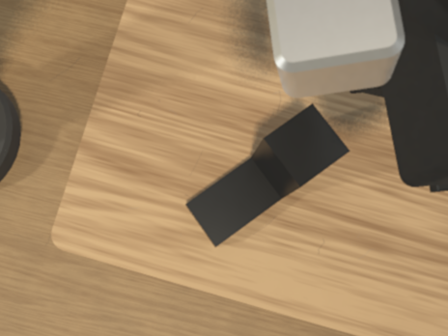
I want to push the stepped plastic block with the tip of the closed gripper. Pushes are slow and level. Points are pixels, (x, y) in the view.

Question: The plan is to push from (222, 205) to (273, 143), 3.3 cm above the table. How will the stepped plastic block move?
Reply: It slides, and turns clockwise by about 30° (seen from above).
